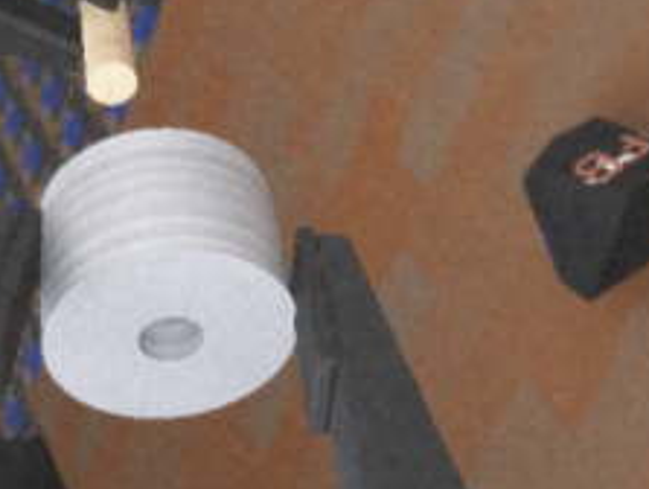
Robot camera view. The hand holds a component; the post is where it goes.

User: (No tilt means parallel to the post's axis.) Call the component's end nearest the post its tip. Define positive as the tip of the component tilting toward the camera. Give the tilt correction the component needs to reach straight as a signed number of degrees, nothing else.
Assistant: -4.5
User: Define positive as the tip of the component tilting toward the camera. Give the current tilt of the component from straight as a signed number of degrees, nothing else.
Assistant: 4.5
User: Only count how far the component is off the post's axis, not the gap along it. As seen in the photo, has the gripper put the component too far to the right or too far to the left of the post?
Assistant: It has put it too far to the right.
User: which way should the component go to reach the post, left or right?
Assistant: left
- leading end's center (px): (154, 215)
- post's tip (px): (112, 83)
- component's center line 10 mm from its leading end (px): (163, 283)
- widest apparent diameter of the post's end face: 50 px
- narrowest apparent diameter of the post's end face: 41 px
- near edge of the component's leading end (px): (144, 128)
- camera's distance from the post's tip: 15.8 cm
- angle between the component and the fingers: 22.2°
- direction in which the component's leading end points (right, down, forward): [-0.11, -0.66, 0.74]
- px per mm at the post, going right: 7.9
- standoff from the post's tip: 26.9 mm
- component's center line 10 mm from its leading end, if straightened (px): (163, 277)
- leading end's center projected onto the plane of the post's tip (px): (135, 78)
